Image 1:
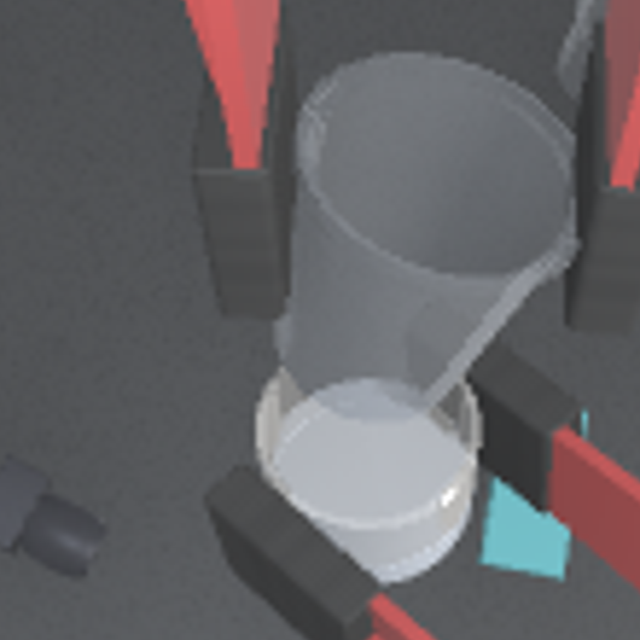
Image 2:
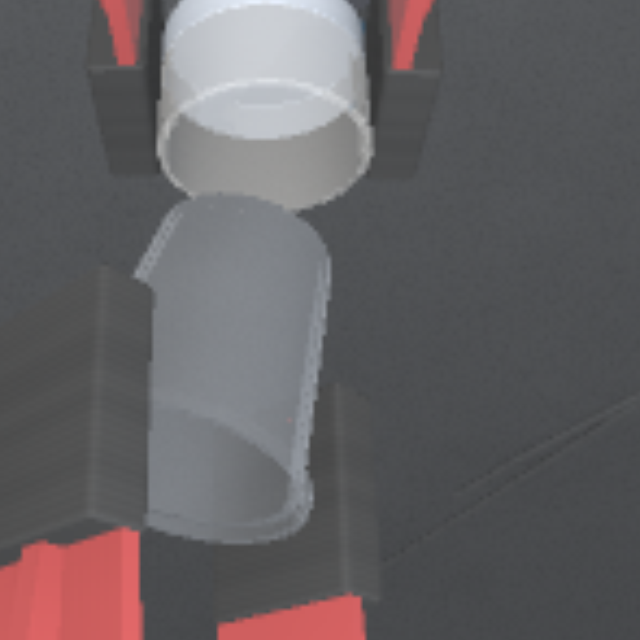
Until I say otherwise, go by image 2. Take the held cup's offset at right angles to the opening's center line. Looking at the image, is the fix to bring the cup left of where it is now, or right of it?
The fix is to bring it right.

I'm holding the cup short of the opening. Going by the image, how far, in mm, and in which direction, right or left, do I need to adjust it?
3.0 mm, right

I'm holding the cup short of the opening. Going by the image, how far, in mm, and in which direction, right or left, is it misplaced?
3.0 mm, left

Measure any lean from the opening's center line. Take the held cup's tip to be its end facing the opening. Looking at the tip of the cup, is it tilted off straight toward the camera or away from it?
Away

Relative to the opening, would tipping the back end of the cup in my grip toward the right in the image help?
Yes

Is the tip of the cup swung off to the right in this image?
Yes.

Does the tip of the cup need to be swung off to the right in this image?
No.

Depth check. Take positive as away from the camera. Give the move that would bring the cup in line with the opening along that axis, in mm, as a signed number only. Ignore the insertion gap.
-2.7

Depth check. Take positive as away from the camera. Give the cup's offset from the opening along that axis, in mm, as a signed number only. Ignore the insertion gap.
+2.7

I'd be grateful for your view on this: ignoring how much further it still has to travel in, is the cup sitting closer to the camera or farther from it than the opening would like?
farther
